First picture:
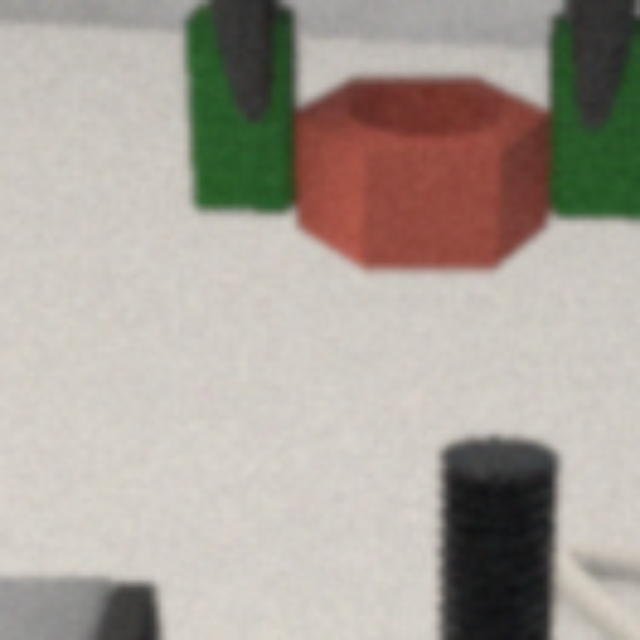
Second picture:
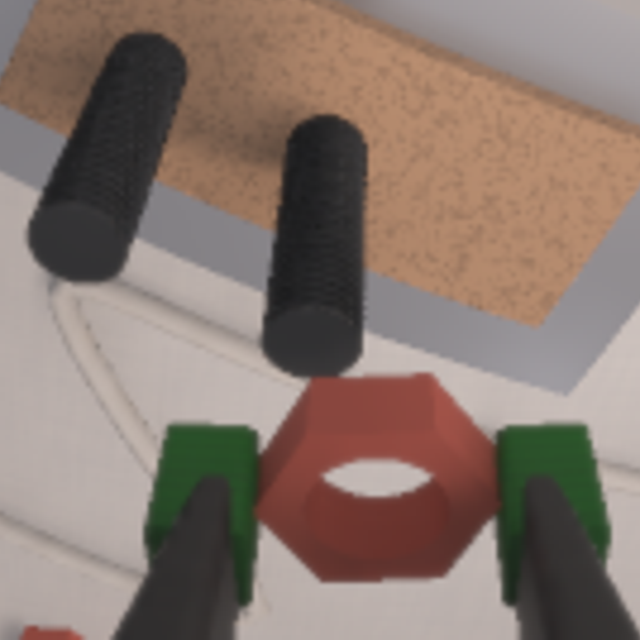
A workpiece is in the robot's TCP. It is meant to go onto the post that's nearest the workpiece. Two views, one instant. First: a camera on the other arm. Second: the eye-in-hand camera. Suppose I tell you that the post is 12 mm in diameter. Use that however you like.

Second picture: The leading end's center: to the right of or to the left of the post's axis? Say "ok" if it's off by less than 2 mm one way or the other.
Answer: Right
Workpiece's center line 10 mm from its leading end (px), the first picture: (423, 114)
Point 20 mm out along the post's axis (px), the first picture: (504, 237)
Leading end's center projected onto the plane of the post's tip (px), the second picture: (377, 321)
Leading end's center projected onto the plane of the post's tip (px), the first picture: (422, 467)
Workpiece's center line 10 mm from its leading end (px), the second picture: (377, 510)
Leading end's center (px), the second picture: (377, 449)
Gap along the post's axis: 21.4 mm
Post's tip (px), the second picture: (311, 346)
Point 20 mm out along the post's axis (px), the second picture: (302, 465)
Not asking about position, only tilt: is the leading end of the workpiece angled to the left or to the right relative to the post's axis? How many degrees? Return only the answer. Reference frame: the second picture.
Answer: 0°
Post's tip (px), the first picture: (499, 453)
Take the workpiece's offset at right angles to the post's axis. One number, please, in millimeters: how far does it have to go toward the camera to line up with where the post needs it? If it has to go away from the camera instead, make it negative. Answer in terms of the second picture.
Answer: -4.4 mm
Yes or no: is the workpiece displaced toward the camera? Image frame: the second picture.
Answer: Yes
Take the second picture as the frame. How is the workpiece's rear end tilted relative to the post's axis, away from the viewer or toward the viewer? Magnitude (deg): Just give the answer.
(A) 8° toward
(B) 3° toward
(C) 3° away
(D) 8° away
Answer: A
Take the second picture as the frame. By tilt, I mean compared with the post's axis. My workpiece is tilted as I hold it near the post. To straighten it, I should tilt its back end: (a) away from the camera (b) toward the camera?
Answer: a
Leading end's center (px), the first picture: (423, 230)
